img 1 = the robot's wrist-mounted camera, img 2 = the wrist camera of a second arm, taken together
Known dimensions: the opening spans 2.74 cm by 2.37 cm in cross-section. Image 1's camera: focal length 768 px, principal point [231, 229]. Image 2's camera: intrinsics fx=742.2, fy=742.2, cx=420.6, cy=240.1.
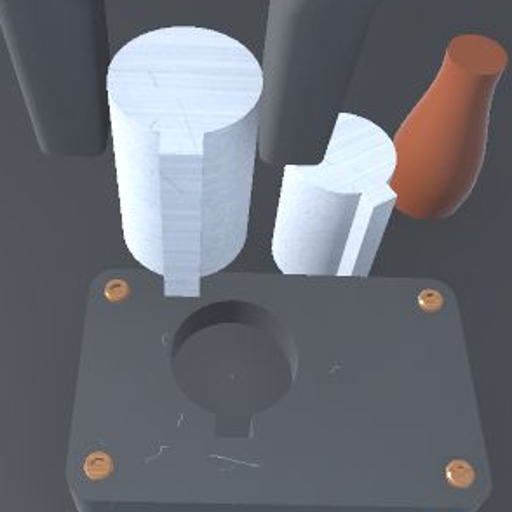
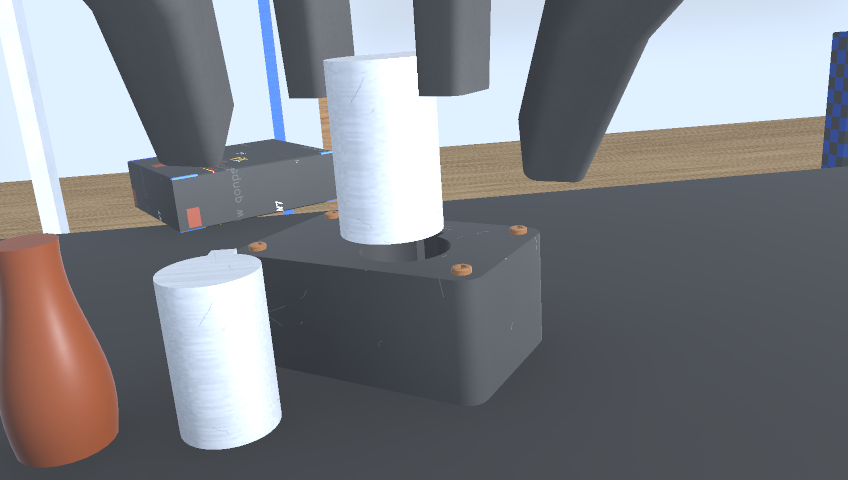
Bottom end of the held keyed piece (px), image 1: [185, 226]
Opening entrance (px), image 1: [234, 355]
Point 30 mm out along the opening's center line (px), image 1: [245, 268]
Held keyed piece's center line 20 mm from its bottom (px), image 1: [185, 156]
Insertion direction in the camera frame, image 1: [-0.05, 0.58, 0.81]
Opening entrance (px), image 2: [405, 247]
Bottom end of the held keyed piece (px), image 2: [392, 229]
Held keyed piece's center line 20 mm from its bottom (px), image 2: [385, 140]
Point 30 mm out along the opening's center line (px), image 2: [396, 131]
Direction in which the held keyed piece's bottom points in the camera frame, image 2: [0.06, 0.95, 0.29]
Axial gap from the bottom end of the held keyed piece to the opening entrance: 11.5 mm
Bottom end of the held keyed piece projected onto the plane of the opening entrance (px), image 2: [396, 277]
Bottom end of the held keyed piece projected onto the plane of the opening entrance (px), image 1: [185, 260]

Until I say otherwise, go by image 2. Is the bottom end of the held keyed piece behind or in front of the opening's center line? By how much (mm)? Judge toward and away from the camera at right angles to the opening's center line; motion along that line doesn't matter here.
22.8 mm in front

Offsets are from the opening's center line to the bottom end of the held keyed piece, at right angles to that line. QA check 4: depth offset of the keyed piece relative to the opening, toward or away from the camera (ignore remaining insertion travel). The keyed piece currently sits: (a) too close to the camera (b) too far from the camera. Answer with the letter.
a

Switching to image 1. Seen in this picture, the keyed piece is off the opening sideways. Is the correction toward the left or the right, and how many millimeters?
Toward the right, 10.4 mm

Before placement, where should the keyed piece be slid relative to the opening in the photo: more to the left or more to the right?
It should be slid more to the right.
